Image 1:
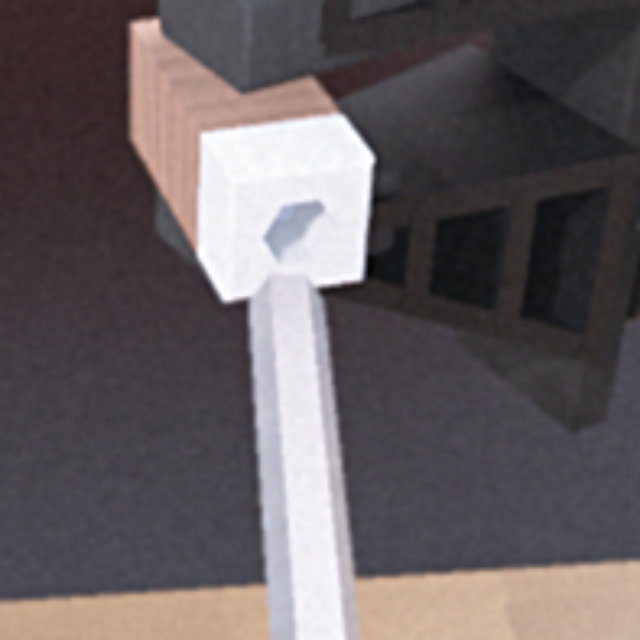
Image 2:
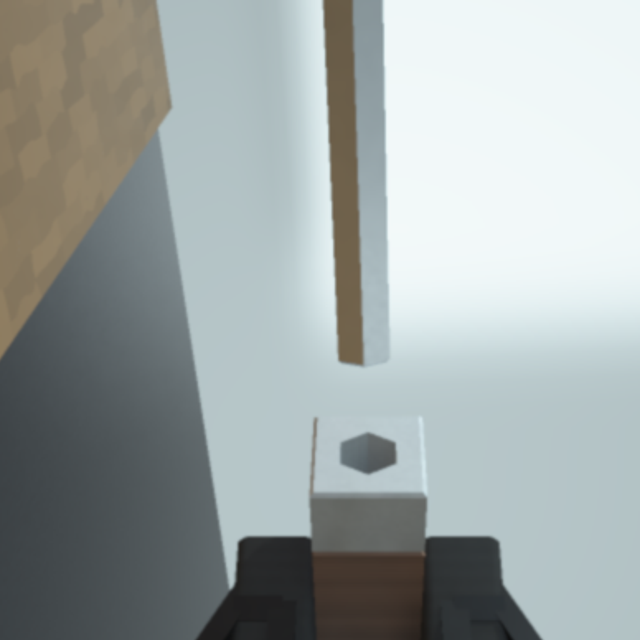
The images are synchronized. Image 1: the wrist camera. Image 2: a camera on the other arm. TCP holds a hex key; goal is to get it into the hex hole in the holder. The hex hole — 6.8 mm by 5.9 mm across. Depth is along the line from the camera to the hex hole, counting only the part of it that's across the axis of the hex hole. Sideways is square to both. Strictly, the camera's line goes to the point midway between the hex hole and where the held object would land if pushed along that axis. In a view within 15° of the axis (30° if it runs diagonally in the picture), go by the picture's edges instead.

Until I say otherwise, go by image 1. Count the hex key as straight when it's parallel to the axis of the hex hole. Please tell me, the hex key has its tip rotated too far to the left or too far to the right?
Too far to the right.
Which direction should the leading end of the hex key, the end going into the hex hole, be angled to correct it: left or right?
left
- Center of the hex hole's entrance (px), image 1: (299, 232)
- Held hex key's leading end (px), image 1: (285, 298)
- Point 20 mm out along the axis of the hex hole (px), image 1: (381, 358)
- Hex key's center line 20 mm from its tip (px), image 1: (298, 447)
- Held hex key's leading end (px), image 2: (364, 358)
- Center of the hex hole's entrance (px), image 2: (368, 452)
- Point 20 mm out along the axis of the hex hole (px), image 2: (367, 288)
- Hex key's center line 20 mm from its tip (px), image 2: (358, 155)
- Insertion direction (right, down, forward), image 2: [0.02, 0.74, 0.67]
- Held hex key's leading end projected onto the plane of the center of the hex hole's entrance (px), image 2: (364, 426)
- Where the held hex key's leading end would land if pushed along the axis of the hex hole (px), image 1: (251, 243)
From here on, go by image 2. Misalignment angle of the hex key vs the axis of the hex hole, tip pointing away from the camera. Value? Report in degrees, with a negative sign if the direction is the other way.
-16
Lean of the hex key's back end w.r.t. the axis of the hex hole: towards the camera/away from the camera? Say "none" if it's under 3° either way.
Away
